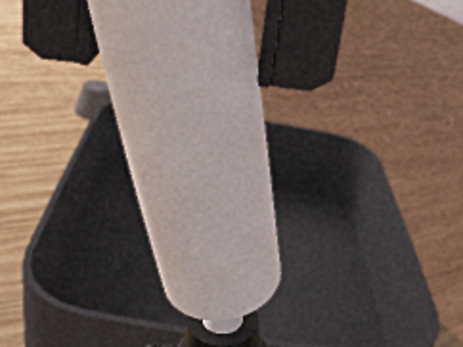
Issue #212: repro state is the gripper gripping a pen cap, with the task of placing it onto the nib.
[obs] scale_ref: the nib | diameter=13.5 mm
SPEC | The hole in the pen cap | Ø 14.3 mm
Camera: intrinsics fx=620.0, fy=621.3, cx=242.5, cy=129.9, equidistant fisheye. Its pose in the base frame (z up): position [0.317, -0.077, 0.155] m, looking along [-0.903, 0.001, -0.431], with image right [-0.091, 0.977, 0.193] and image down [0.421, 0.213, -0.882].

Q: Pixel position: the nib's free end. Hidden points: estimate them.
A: (222, 294)
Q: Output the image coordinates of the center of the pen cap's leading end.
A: (222, 276)
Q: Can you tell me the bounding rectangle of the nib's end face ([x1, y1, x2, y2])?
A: [210, 286, 235, 303]
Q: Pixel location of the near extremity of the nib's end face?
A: (222, 303)
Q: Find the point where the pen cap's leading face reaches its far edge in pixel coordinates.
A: (221, 236)
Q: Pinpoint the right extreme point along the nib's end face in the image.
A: (235, 295)
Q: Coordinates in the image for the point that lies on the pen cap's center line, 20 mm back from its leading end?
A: (201, 174)
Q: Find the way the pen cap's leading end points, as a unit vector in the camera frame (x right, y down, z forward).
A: [0.11, 0.83, 0.55]
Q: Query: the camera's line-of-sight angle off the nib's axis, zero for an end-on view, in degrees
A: 47°
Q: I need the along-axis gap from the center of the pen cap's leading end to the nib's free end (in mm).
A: 5.9 mm
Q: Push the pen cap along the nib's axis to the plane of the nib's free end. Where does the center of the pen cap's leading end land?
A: (222, 303)
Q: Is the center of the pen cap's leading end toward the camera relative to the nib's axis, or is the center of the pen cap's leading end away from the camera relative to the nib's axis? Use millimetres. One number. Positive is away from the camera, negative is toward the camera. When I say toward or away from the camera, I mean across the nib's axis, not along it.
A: -2.1
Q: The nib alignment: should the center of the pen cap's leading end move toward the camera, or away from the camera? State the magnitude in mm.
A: Away, 2.1 mm
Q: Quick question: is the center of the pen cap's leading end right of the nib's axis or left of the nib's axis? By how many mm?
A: Left, 0.1 mm
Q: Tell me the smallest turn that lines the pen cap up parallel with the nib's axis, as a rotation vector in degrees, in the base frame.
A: [-7, -6, -1]
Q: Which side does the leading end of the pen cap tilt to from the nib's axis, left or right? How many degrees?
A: Right, 8°
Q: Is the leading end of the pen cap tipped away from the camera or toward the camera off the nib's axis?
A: Away
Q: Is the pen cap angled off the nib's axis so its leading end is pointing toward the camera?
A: No
